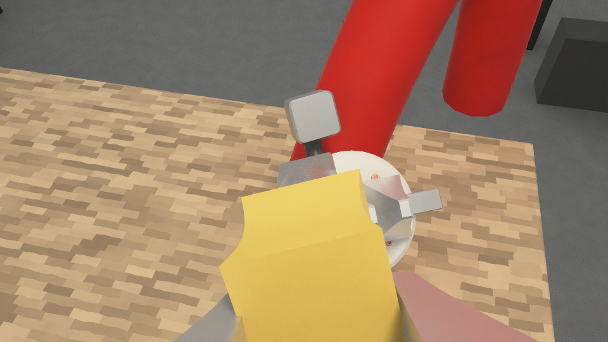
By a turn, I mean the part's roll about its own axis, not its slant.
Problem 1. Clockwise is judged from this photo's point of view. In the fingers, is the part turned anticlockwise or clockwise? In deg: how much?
Anticlockwise, 7°
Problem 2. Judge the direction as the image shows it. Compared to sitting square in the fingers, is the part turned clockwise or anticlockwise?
Anticlockwise
